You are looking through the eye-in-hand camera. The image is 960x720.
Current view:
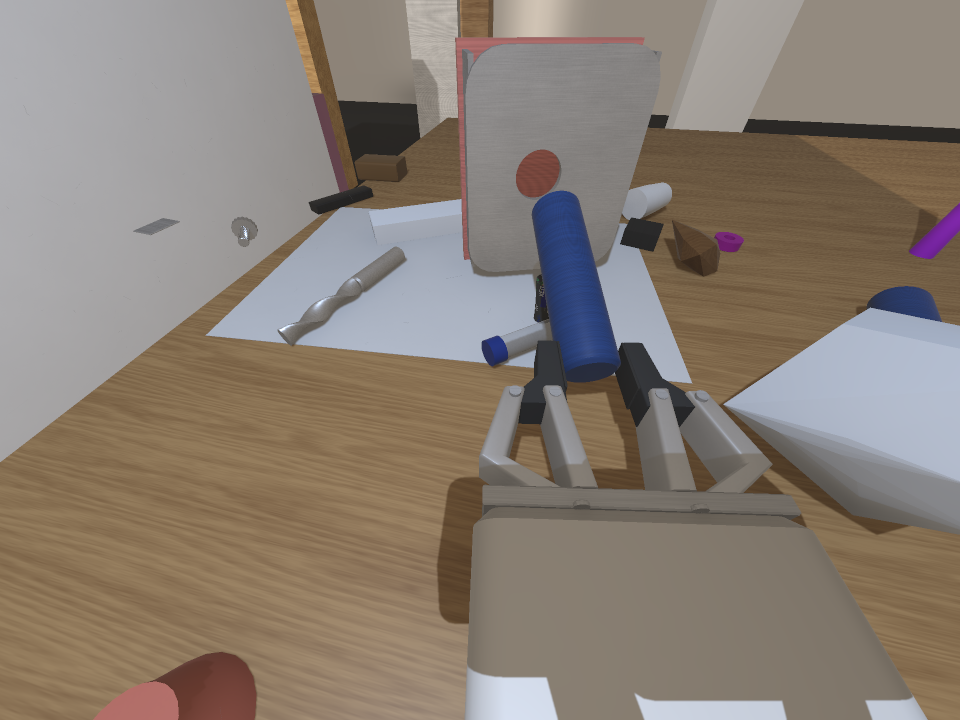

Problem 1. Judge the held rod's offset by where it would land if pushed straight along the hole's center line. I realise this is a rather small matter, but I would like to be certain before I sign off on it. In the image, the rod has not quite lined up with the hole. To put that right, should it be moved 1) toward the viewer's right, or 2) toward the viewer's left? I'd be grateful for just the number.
2

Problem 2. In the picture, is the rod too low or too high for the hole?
It's too low in the picture.

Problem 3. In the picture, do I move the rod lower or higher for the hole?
Move it higher in the picture.

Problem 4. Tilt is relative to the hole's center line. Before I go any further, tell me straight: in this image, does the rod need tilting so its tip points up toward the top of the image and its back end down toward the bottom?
No

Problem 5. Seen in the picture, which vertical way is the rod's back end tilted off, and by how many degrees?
Down, 19°

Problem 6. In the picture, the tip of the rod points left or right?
right

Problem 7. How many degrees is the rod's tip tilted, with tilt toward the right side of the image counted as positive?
4°

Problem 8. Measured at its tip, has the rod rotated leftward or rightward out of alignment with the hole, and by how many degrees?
Rightward, 4°
